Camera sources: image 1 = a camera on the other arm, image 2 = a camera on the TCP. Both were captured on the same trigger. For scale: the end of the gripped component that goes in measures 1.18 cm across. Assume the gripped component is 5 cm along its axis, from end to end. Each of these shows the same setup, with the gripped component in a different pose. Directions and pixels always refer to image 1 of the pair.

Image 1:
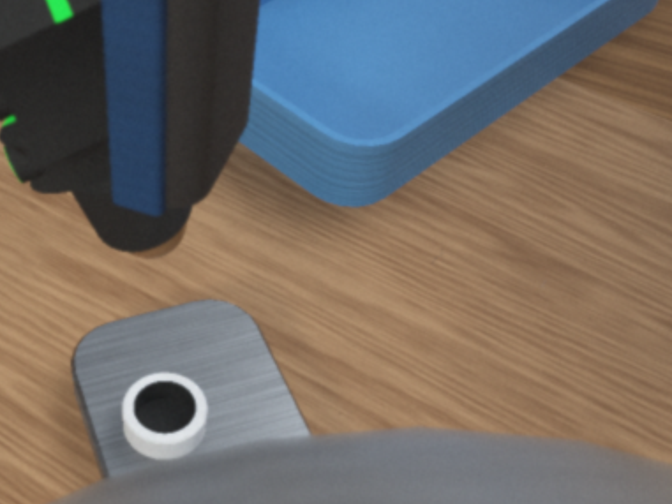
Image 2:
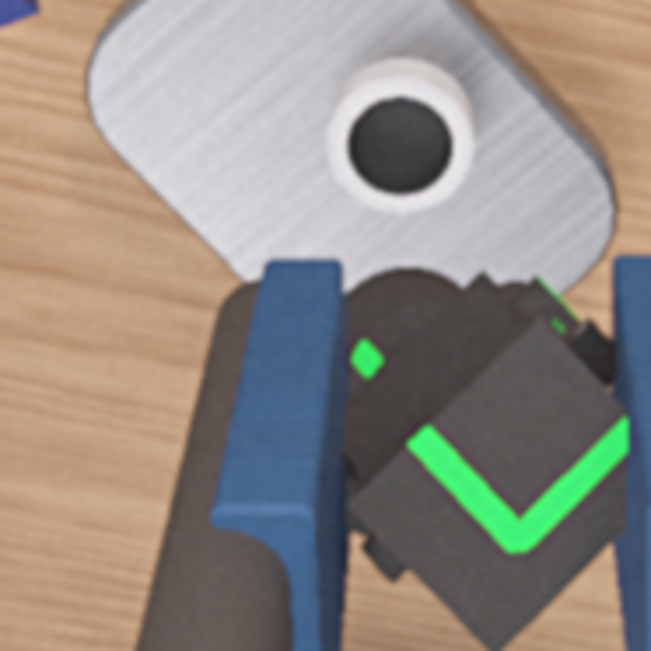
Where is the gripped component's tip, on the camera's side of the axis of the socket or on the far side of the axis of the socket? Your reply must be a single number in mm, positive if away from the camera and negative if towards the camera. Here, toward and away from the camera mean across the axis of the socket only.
-2
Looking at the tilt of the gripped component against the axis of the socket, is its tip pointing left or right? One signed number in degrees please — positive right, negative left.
17.2
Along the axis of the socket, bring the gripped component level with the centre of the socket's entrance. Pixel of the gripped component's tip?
x=156, y=415
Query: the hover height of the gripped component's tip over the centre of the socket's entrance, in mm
55 mm

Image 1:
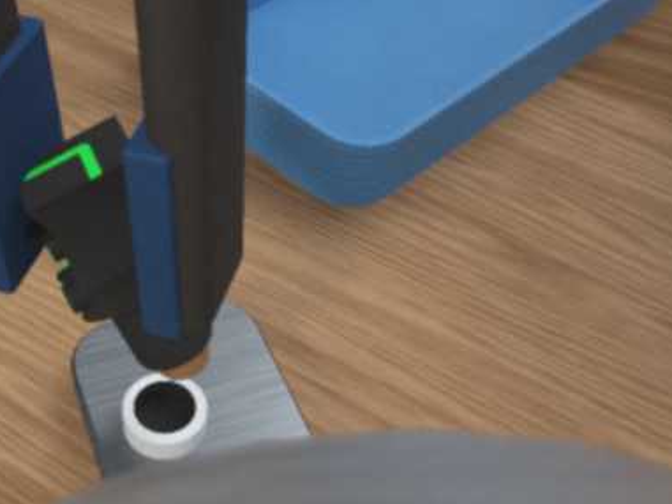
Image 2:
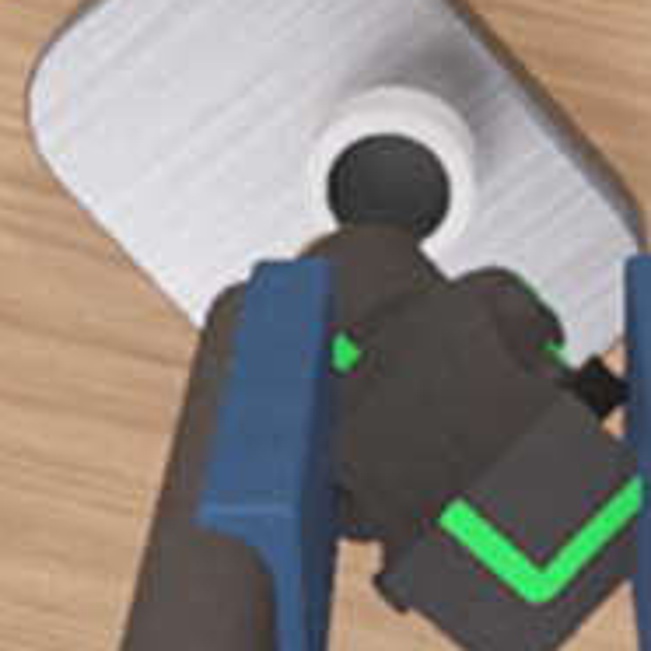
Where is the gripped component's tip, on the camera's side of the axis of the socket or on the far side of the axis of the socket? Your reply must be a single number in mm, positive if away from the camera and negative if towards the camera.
1
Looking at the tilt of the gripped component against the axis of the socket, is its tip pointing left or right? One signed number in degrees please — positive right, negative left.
23.6
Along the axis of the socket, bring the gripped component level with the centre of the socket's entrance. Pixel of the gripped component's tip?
x=184, y=404
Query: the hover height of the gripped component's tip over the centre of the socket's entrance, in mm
16 mm

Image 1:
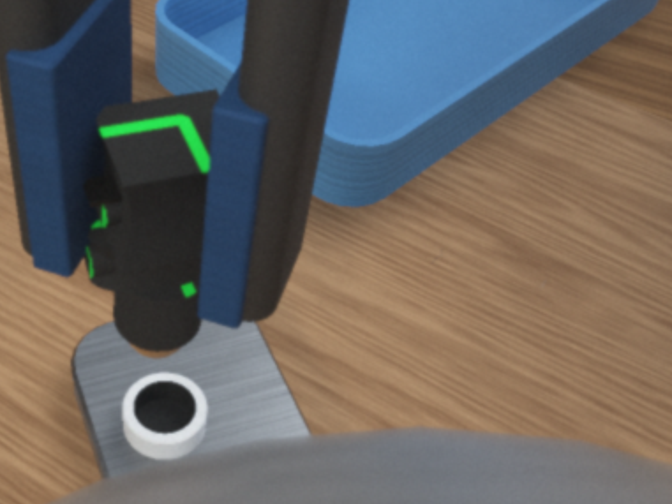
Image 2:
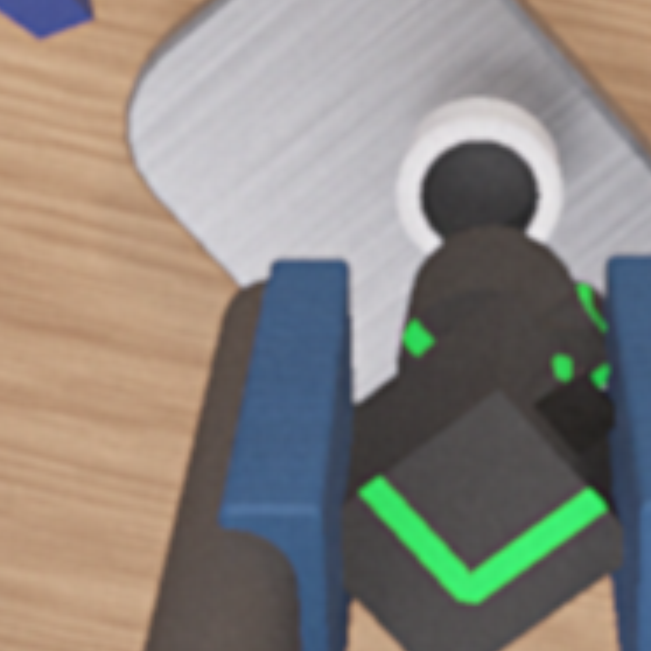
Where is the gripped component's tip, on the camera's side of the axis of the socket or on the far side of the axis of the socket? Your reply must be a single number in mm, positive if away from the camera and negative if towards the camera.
0
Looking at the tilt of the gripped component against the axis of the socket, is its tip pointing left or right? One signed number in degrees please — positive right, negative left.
-2.9
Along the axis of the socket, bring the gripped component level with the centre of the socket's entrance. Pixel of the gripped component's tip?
x=156, y=408
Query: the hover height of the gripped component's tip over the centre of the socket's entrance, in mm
25 mm

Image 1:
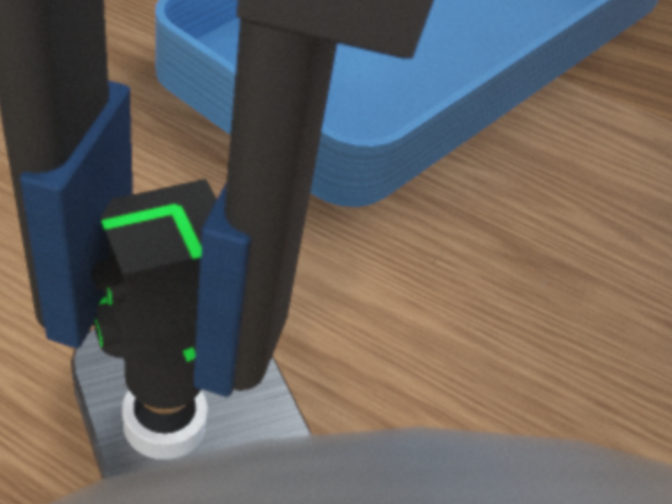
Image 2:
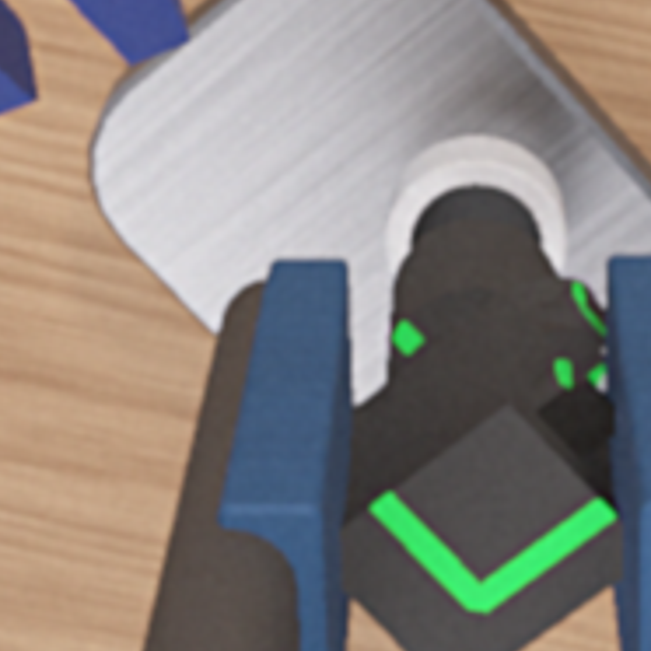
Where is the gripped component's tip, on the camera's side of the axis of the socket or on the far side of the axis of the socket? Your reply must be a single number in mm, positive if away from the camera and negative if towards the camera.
0
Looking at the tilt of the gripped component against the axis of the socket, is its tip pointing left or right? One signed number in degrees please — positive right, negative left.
0.0
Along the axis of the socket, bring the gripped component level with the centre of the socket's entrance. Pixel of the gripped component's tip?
x=164, y=406
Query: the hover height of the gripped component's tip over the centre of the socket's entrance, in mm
5 mm

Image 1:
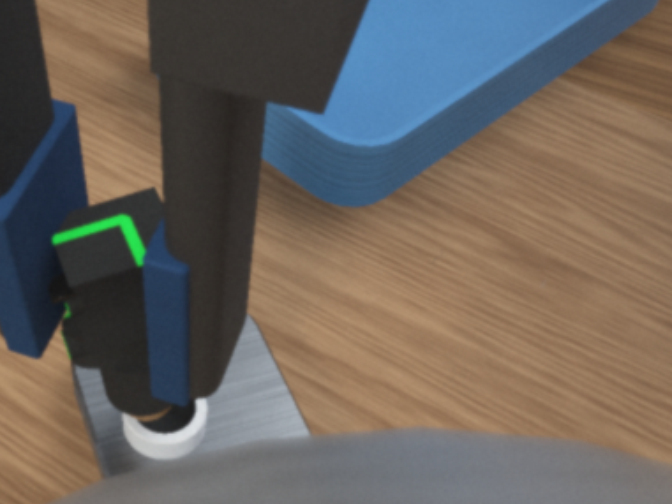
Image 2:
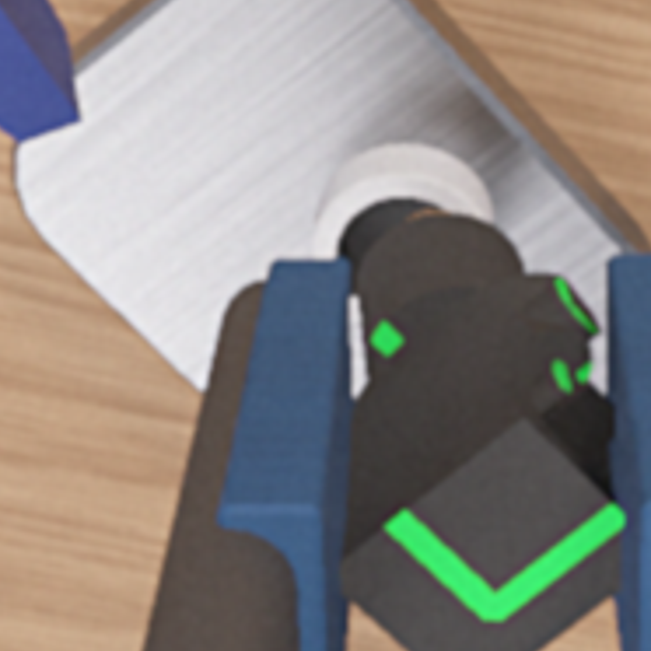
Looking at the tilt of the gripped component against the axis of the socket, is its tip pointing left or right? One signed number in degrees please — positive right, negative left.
6.0
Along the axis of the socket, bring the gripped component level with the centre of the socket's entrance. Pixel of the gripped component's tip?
x=148, y=406
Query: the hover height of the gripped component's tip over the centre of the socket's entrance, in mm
2 mm

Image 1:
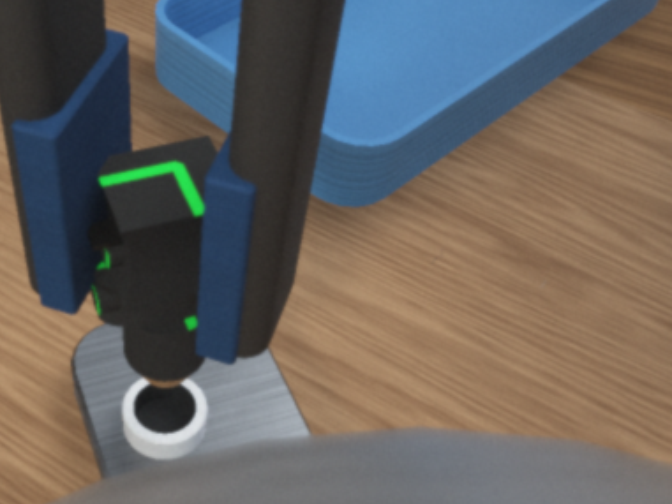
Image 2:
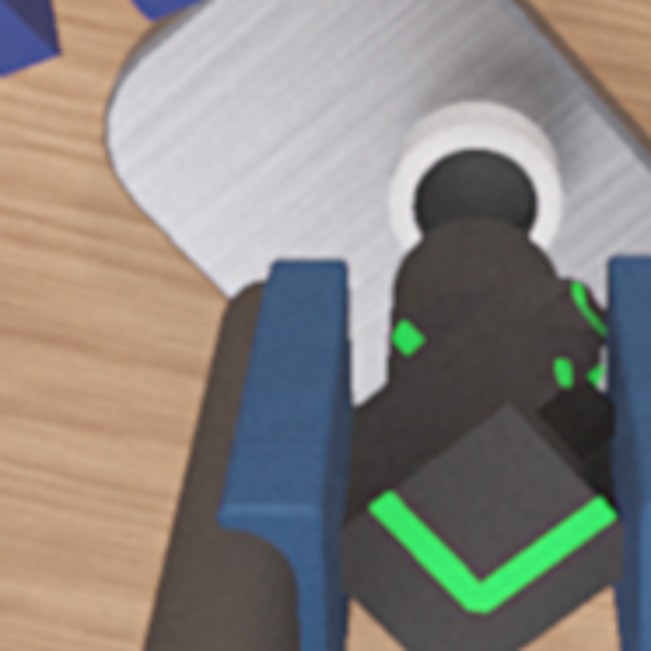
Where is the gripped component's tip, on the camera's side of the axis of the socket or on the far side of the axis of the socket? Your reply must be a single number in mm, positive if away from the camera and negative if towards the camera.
0
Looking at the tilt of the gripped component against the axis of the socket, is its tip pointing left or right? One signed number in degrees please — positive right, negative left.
0.0
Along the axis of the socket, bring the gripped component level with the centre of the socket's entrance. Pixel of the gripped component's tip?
x=165, y=406
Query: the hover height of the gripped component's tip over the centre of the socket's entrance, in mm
15 mm
